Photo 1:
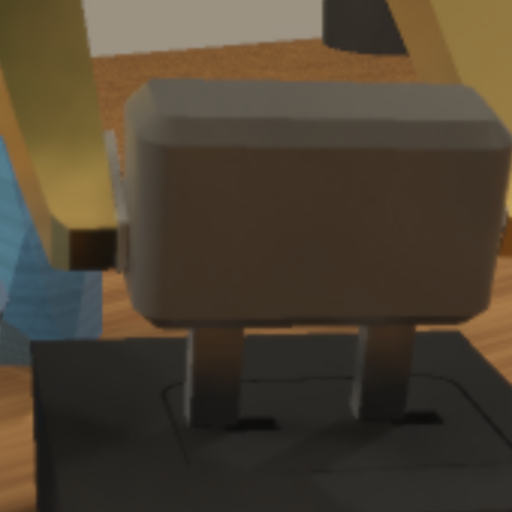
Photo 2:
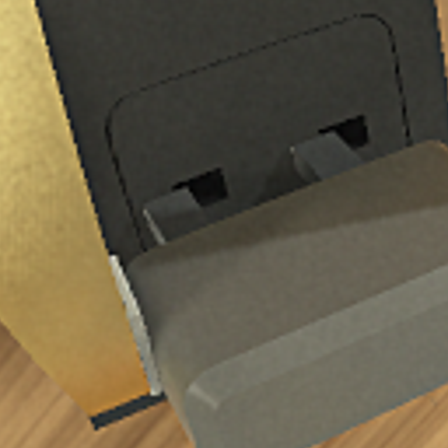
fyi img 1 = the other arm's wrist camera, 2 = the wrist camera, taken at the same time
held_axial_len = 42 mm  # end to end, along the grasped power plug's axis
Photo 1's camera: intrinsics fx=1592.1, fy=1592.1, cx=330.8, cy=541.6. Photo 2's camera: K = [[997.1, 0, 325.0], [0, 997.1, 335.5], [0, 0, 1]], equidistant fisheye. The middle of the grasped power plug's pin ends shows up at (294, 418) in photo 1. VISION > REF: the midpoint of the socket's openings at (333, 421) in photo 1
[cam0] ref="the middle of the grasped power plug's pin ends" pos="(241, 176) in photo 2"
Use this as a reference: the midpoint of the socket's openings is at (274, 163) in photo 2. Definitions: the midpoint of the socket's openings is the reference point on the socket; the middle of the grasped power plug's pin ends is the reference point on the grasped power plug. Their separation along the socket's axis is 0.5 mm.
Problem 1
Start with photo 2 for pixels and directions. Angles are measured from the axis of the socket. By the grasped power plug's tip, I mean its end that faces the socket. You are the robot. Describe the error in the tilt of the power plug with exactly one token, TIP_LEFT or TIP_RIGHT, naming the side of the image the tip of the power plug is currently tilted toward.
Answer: TIP_LEFT

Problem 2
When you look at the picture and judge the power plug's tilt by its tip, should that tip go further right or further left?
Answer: The tip should go further right.

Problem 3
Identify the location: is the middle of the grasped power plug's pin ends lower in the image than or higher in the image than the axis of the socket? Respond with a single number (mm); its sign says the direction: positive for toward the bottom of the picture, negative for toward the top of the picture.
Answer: +0.8

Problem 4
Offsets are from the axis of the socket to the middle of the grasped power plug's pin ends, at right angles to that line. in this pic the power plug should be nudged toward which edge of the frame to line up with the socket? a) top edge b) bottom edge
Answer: a

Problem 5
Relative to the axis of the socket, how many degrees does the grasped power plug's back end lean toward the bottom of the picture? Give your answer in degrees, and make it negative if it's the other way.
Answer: +9

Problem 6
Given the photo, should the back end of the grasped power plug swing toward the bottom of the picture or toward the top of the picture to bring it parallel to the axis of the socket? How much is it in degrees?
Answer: 9° up

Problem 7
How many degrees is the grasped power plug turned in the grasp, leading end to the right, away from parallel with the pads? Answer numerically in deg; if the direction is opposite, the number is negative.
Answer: -1
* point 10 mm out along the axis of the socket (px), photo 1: (337, 347)
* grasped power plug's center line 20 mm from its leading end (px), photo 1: (307, 276)
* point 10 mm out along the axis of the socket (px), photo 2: (302, 189)
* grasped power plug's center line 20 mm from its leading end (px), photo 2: (303, 255)
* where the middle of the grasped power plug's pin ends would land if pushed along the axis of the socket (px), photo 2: (239, 175)
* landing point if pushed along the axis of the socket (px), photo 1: (294, 422)

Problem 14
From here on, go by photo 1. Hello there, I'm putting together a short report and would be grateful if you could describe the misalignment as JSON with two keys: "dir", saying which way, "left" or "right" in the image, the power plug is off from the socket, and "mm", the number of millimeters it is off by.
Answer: {"dir": "left", "mm": 5.1}

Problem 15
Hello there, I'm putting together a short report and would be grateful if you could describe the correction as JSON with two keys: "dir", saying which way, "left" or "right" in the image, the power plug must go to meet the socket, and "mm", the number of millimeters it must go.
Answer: {"dir": "right", "mm": 5.1}

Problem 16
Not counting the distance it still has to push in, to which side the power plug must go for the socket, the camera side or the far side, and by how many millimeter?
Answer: To the far side, 1.0 mm.

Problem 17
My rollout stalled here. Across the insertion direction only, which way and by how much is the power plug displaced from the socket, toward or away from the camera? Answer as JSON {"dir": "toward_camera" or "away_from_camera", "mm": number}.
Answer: {"dir": "toward_camera", "mm": 1.0}

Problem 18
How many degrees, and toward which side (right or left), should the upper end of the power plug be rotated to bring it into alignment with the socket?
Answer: 3° to the left
